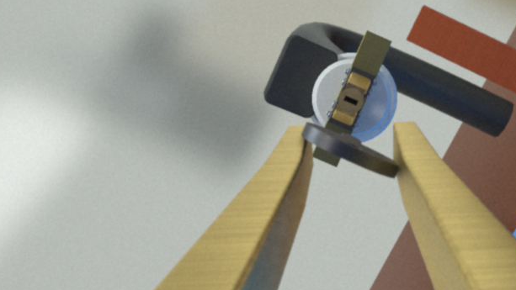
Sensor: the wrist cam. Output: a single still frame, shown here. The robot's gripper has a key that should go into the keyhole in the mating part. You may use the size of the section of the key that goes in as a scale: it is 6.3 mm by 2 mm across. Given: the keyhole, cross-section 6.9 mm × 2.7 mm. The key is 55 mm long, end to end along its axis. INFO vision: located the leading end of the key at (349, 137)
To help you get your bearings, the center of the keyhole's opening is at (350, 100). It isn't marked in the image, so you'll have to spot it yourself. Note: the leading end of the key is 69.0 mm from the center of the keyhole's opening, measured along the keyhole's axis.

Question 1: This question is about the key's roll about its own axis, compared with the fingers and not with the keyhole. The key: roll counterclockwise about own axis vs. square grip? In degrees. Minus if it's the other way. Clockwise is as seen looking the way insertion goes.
-27
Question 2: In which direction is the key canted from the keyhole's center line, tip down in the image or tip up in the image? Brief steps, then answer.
Tip at (349, 137)
50 mm back along its center line: (351, 152)
If it were straight, that would be at (347, 161)
The difference has a component of 9.1 px up in the image
At about 4.7 px/mm, that's 9.1 / 4.7 = 1.9 mm
Its back end leans asin(1.9 / 50) = 2° that way, so its tip points down in the image
Final answer: down
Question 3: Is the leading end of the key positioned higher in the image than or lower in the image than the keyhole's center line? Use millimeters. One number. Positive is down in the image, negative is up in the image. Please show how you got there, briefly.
Tip at (349, 137), keyhole at (350, 100)
Gap along the axis ≈ 69.0 mm
Pushed straight in, it lands at (351, 123)
Its miss has a component of 23.4 px down in the image
Scale that way ≈ 2.05 px/mm
Offset = 23.4 / 2.05 = 11.4 mm
Final answer: 11.4
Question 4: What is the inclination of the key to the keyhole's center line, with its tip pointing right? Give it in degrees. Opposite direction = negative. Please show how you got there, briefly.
Tip at (349, 137)
50 mm back along its center line: (351, 152)
If it were straight, that would be at (347, 161)
The difference has a component of 4.2 px right
At about 4.7 px/mm, that's 4.2 / 4.7 = 0.9 mm
Its back end leans asin(0.9 / 50) = 1° that way, so its tip points left
Final answer: -1
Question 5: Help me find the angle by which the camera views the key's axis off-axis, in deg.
3 degrees
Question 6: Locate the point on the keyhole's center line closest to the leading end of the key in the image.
(349, 103)
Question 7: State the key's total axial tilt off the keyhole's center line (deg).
2 degrees
